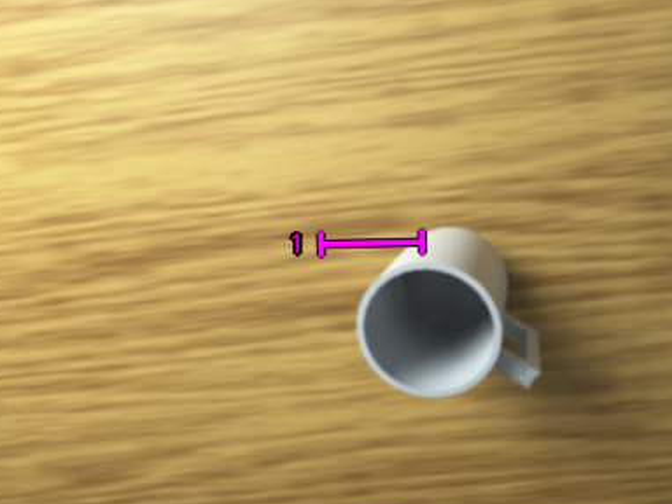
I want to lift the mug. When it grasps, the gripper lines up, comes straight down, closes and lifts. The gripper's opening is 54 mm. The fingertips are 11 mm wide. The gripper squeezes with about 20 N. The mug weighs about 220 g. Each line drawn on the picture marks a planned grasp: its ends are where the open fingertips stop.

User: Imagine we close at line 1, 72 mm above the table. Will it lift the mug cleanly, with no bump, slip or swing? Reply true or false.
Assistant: false
